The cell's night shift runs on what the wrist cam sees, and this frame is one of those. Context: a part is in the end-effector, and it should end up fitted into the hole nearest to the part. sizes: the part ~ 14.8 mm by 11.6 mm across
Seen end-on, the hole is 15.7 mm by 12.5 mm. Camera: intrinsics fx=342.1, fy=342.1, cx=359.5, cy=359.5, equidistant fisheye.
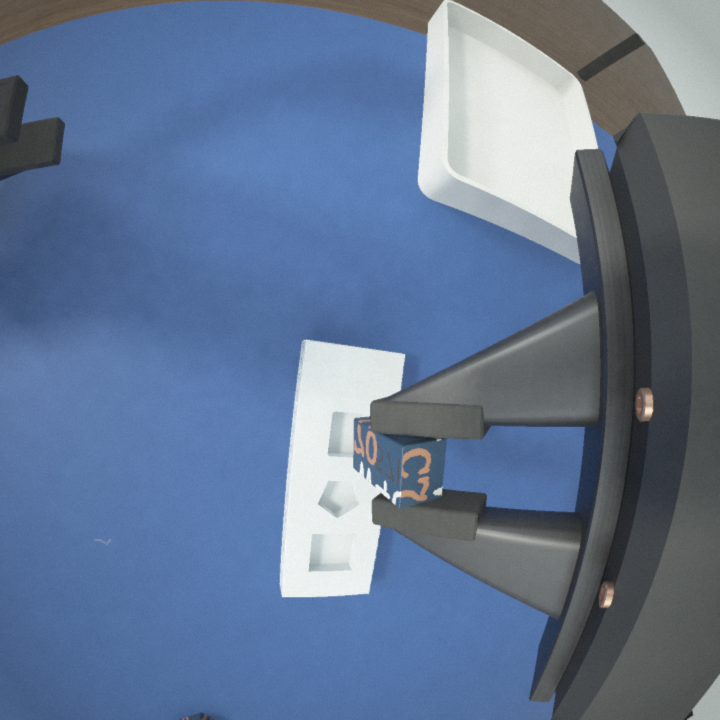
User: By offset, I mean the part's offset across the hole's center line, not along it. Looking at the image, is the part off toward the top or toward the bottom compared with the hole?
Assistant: It's off toward the top of the image.
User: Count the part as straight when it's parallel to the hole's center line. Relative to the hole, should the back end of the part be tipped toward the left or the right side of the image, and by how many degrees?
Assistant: Toward the left side, 8 degrees
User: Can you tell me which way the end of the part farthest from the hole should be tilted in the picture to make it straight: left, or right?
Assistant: Left
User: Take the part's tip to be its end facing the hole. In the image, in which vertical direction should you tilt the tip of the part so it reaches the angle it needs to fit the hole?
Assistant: Down
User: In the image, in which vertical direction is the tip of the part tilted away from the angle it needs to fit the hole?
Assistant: Up
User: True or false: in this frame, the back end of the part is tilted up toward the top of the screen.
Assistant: False
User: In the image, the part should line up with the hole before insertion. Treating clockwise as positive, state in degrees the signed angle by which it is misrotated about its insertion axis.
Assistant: -9°
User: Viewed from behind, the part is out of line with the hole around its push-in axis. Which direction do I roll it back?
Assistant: Clockwise
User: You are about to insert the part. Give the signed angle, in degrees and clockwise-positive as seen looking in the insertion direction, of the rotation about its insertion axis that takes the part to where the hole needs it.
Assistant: +9°
